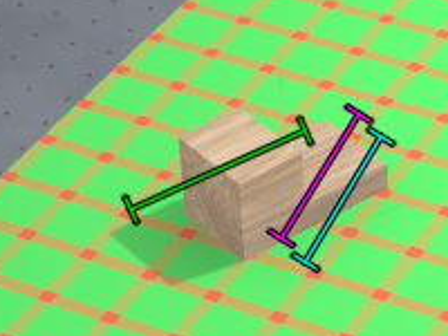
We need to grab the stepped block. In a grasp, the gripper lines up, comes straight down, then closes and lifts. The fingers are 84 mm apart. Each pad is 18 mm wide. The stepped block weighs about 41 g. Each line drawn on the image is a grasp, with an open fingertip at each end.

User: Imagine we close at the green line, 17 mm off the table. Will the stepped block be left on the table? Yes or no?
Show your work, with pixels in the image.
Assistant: Open fingertips: [130, 209] and [305, 130]
Way in: clear.
The fingers overlap it by 21 mm from their tips.
Width at the pads: 30 mm
Once gripped, the pads press on it head-on.
Weight: about 41 g
Center of mass: [265, 180], 20 mm horizontally from the middle of where it's gripped
The pads can hold that.
Answer: No
